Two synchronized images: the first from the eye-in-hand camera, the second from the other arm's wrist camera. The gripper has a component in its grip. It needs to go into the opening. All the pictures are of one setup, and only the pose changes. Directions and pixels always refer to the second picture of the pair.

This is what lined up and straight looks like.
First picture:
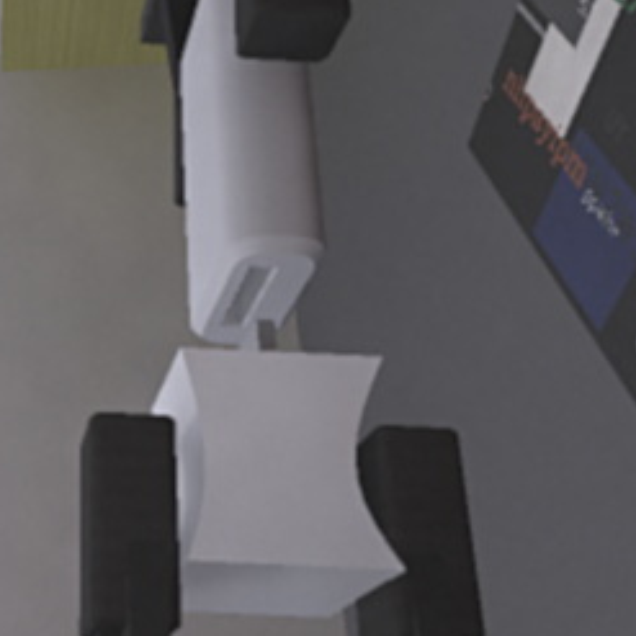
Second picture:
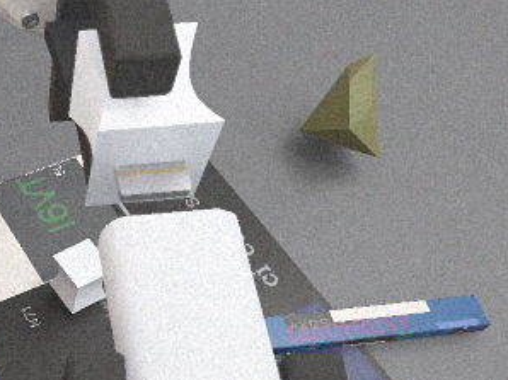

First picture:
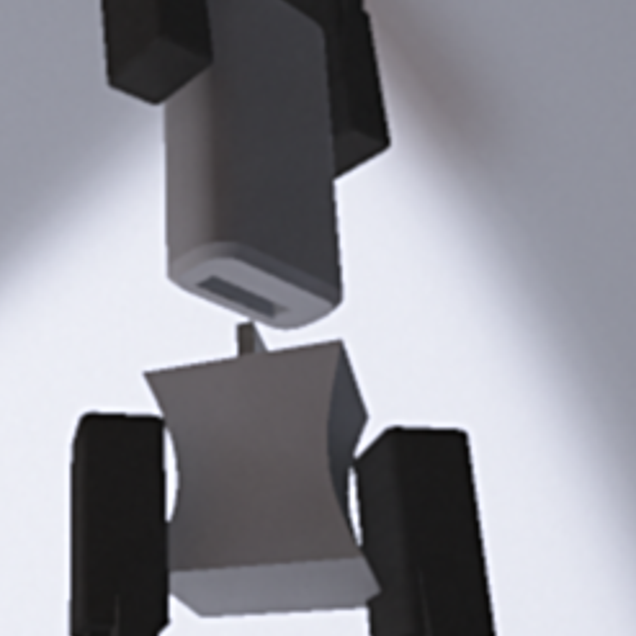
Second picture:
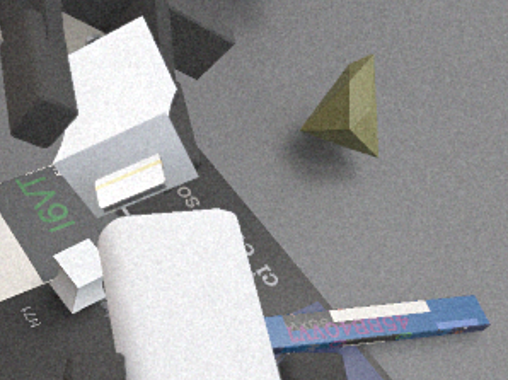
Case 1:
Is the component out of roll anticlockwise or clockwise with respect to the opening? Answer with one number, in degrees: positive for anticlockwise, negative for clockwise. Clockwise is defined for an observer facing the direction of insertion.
-30.3
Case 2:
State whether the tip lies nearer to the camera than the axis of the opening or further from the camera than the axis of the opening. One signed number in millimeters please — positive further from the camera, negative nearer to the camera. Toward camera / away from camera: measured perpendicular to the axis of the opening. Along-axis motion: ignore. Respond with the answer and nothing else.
3.3
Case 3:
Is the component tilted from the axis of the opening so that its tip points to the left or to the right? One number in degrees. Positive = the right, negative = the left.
0.2

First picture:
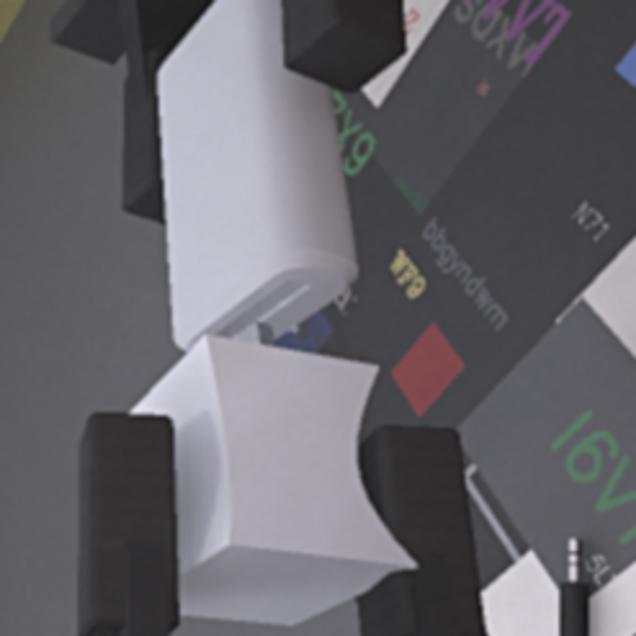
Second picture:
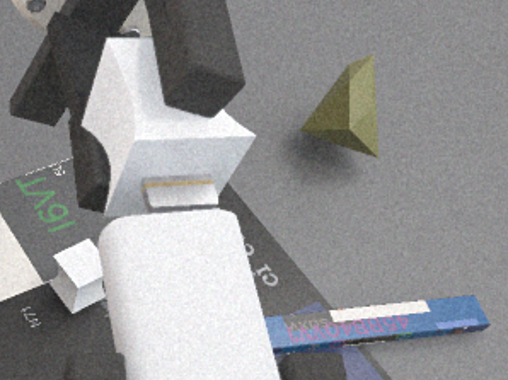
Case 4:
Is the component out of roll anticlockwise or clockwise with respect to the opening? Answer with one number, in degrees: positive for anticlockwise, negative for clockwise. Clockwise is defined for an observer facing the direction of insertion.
6.4
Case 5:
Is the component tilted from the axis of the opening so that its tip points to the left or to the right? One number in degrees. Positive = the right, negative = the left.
2.6

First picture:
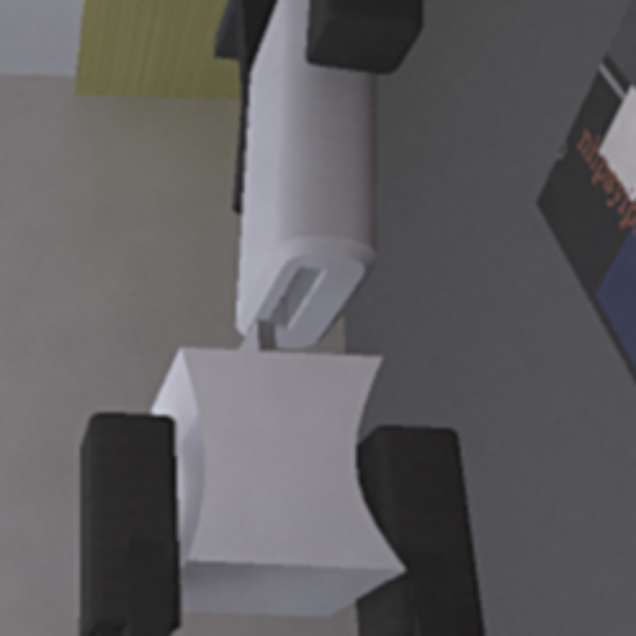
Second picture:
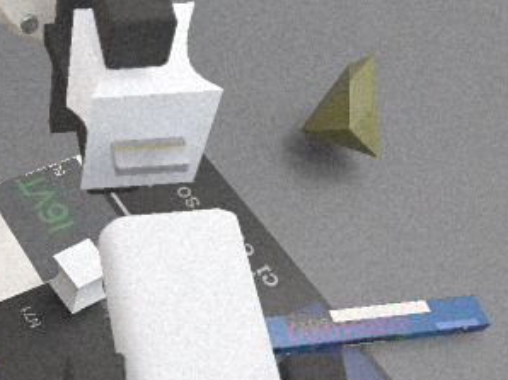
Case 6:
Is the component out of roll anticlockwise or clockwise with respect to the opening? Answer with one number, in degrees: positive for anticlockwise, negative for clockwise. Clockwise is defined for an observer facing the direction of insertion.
0.0
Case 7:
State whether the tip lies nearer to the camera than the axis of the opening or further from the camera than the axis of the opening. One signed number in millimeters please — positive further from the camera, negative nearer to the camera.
-6.1
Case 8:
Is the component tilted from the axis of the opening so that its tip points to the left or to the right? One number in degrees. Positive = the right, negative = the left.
1.0
